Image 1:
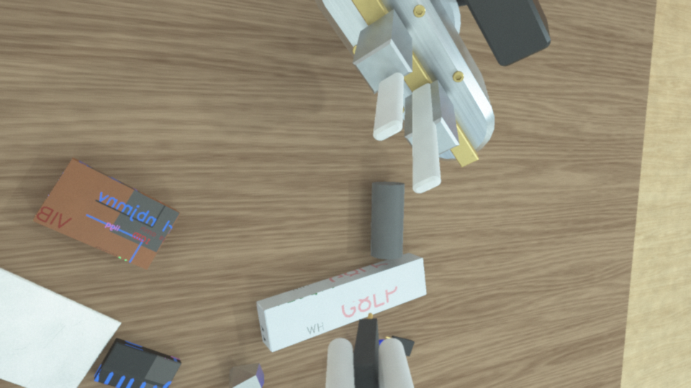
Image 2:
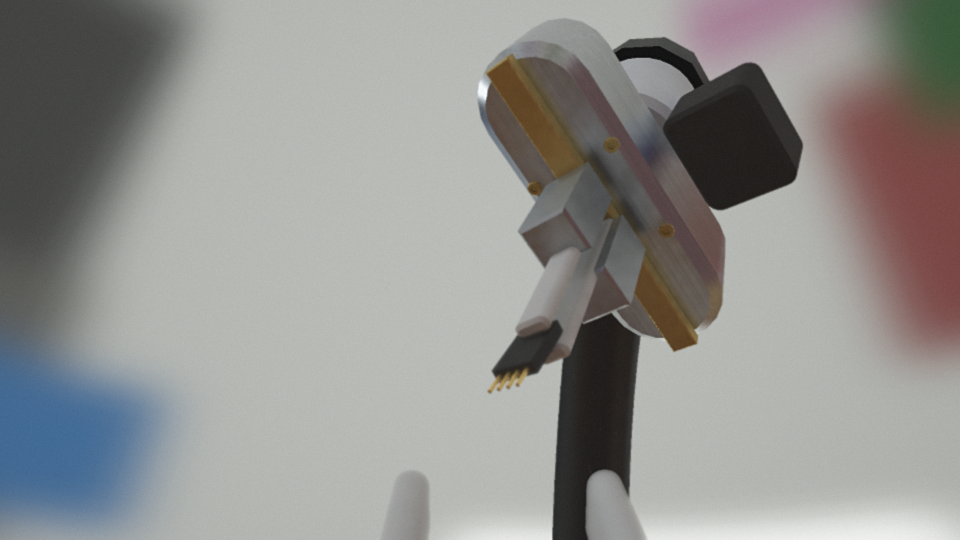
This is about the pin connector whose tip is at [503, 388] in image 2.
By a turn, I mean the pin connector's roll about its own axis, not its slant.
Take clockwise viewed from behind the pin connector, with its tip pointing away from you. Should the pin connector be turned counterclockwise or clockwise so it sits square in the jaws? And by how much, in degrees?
5° clockwise
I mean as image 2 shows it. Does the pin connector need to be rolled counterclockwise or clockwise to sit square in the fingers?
counterclockwise
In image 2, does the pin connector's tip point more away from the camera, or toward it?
toward
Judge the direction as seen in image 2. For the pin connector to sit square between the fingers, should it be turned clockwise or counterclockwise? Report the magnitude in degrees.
5° counterclockwise
